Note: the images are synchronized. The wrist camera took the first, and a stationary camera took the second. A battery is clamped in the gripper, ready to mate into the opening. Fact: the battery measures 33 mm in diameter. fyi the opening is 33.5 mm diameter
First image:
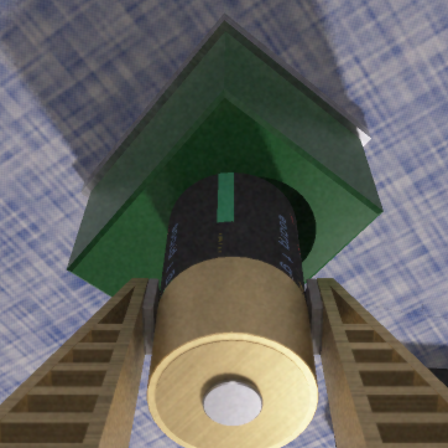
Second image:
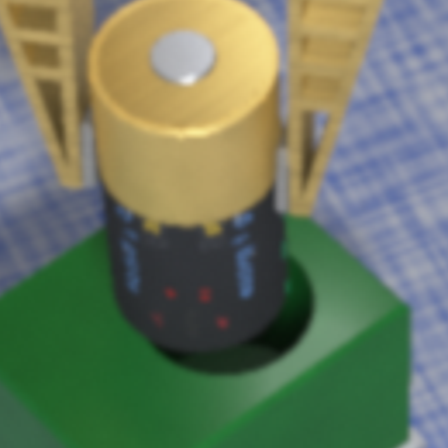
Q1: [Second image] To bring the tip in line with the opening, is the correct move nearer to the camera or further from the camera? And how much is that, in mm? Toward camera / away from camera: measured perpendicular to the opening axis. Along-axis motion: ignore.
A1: nearer, 3.9 mm

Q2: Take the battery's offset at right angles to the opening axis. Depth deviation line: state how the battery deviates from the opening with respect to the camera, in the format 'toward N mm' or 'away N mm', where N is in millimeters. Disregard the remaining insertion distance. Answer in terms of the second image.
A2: away 3.9 mm

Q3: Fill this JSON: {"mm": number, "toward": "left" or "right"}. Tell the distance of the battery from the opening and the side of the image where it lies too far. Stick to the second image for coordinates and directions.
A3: {"mm": 4.5, "toward": "left"}

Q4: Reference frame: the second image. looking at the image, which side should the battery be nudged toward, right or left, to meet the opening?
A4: right

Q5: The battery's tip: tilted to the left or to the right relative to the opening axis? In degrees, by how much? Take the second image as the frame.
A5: 0°
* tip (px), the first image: [232, 227]
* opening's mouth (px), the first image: [252, 232]
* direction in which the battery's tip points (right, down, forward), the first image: [0.00, -0.52, 0.86]
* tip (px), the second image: [200, 282]
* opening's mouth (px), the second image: [226, 304]
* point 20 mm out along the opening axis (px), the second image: [221, 236]
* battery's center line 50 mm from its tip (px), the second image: [186, 102]
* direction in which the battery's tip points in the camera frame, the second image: [0.04, 0.51, 0.86]
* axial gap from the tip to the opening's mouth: 2.1 mm
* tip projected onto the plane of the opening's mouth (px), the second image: [201, 289]
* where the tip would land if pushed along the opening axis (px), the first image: [232, 223]

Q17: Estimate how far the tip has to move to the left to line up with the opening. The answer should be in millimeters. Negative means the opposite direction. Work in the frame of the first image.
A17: -5.2

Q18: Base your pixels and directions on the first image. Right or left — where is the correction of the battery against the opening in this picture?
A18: Right
